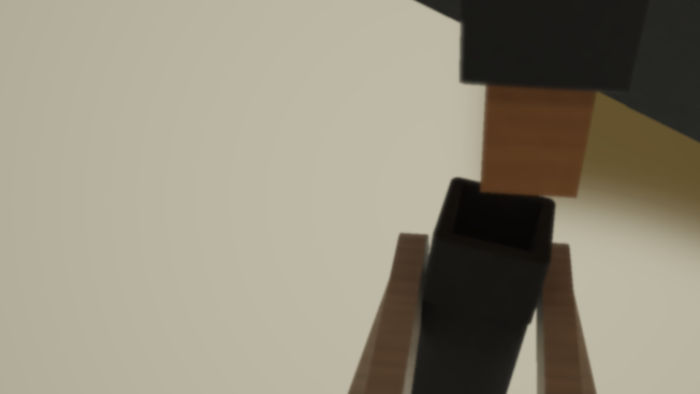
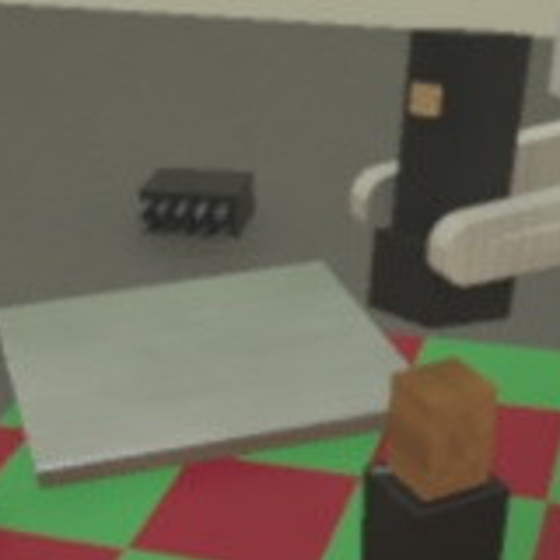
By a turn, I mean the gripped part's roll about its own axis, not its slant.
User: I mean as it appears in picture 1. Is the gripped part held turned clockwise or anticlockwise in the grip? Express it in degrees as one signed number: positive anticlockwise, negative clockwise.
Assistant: -6
